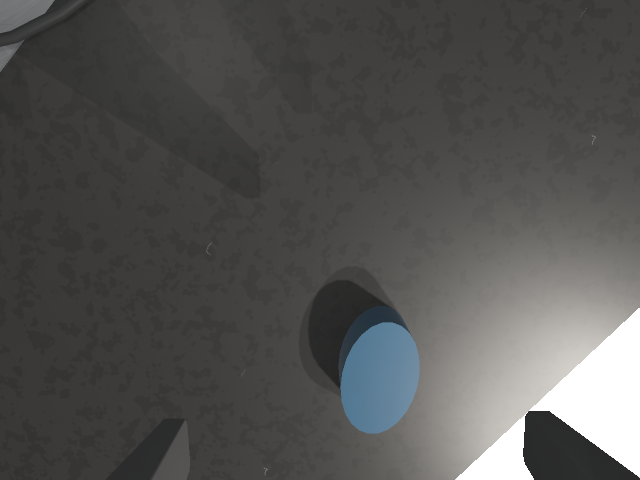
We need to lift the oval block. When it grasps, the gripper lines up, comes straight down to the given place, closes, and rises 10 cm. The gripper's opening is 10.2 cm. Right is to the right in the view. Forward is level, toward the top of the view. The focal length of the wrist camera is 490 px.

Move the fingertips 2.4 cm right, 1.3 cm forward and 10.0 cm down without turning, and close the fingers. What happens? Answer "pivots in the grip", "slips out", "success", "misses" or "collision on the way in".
slips out
